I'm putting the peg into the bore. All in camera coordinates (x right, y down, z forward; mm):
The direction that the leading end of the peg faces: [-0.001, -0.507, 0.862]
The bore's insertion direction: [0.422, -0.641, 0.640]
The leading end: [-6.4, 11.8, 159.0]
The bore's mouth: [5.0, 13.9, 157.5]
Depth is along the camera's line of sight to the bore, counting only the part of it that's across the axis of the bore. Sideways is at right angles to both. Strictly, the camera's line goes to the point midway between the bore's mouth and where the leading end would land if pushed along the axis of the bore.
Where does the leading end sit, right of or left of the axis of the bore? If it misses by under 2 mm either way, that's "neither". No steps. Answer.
Left
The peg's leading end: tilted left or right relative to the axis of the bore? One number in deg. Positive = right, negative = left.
-17
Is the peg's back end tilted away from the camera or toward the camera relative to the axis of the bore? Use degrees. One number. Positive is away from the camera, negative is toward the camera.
-23
